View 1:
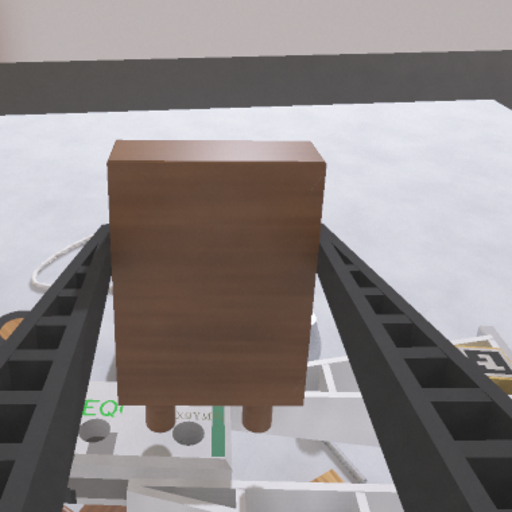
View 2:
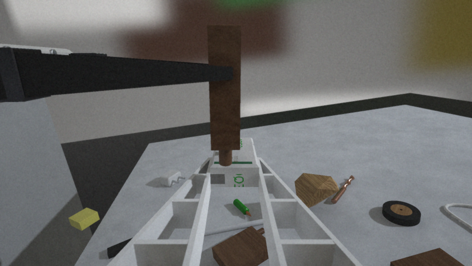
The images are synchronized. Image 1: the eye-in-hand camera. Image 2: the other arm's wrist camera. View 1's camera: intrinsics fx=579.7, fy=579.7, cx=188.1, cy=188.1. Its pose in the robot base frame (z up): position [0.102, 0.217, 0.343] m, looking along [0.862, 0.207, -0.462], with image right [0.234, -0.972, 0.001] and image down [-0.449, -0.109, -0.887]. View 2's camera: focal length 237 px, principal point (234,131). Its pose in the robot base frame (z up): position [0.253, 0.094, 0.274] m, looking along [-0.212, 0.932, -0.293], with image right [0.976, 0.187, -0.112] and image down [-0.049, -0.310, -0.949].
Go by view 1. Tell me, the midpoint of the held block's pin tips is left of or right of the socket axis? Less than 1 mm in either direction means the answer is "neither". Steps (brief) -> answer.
Tip at (208,423), socket at (141,431)
Gap along the axis ≈ 4.0 mm
Pushed straight in, it lands at (208,434)
Its miss has a component of 67.2 px right
Scale that way ≈ 3.59 px/mm
Offset = 67.2 / 3.59 = 18.7 mm
Answer: Right
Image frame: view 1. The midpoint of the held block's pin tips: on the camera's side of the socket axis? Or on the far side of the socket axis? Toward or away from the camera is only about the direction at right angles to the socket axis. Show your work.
View 1: tip at (208,423), socket at (141,431)
View 2: tip at (225,155), socket at (226,151)
Let g be the gap along the axis, d the offset away from view 1's camera, and s the offset to the right in view 1
s ≈ 18.7 mm
In view 1 it looks 0.6 mm out along the axis: 0.72 g + 0.69 d - 0.05 s = 0.6
In view 2 it looks -1.1 mm across the axis (right is positive): 1.0 d + 0.05 s = -1.1
Solving: g = 4.1 mm, d = -2.0 mm
Answer: Camera's side
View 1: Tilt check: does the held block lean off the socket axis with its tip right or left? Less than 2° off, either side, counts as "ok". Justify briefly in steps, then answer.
Tip at (208,423)
50 mm back along its center line: (212,262)
If it were straight, that would be at (210,262)
The difference has a component of 2.2 px right
At about 4.08 px/mm, that's 2.2 / 4.08 = 0.5 mm
Its back end leans asin(0.5 / 50) = 1° that way, so its tip points left
Answer: ok
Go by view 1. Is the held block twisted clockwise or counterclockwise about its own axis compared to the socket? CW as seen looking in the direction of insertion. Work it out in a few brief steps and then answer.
Across its tip, its midline runs from (146,423) to (270,423)
Matched to the socket, that would run from (146,421) to (271,426)
So it's rolled about 3° counterclockwise
Answer: Counterclockwise
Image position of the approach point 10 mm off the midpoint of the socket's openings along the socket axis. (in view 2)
(226,138)
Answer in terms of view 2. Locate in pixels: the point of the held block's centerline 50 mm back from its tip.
(224,80)
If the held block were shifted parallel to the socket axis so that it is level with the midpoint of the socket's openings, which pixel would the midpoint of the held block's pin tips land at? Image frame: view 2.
(225,161)
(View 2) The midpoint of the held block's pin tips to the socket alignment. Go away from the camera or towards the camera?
Away
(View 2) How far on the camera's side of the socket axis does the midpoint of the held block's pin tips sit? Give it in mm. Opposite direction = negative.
18.8
